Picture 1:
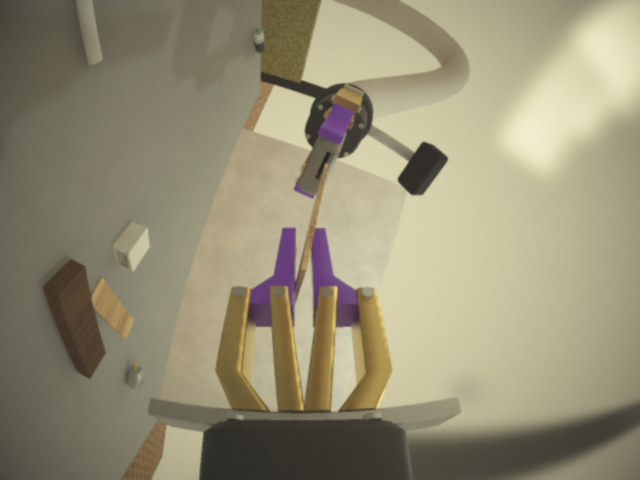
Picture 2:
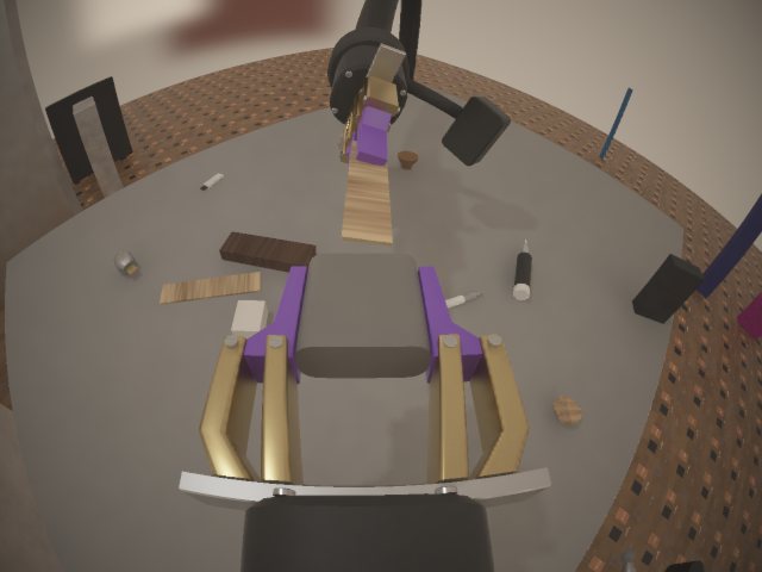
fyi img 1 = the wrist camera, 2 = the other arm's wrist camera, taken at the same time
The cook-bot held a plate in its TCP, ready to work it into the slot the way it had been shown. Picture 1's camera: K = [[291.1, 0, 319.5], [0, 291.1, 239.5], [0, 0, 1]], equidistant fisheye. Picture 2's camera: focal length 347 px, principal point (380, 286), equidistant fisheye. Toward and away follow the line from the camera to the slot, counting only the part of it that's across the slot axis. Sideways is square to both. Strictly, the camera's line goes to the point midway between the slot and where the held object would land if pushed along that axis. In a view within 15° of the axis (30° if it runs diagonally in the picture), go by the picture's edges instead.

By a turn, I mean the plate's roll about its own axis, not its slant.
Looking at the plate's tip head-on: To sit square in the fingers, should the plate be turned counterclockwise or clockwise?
Clockwise
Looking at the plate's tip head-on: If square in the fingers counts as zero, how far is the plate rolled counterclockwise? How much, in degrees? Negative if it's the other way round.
12
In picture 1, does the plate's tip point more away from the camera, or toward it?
Away
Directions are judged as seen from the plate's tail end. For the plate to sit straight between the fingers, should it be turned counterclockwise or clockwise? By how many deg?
12 degrees counterclockwise
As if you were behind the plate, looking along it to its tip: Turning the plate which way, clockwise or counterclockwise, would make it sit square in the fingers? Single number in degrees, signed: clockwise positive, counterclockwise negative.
-12
